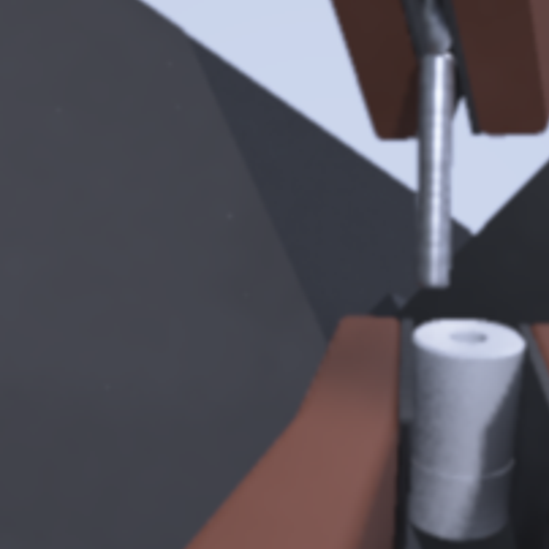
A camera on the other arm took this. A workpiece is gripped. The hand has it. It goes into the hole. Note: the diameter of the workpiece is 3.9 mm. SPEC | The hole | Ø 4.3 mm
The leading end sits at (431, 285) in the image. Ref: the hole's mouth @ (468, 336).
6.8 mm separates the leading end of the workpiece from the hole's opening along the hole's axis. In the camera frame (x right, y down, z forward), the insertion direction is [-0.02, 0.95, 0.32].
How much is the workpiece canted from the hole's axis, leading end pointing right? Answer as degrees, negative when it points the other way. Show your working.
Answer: Leading end at (431, 285)
30 mm back along its center line: (438, 12)
If it were straight, that would be at (447, 2)
The difference has a component of 10.4 px left
At about 9.51 px/mm, that's 10.4 / 9.51 = 1.1 mm
Its rear end leans asin(1.1 / 30) = 2° that way, so its leading end points right
Answer: 2
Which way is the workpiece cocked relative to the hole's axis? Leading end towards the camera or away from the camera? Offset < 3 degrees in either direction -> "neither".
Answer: Towards
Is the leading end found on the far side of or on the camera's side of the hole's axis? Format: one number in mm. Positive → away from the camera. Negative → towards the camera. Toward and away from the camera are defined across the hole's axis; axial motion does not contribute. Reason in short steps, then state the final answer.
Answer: Leading end at (431, 285), hole at (468, 336)
Gap along the axis ≈ 6.8 mm
Pushed straight in, it lands at (428, 341)
Its miss has a component of 7.9 px towards the camera
Scale that way ≈ 2.79 px/mm
Offset = 7.9 / 2.79 = 2.8 mm
Answer: -2.8
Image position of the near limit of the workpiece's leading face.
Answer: (430, 286)
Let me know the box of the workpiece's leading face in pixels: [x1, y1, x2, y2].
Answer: [414, 284, 448, 286]
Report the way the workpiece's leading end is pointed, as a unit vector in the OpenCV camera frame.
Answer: [-0.01, 0.99, 0.11]
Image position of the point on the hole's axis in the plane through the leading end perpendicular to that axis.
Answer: (472, 281)
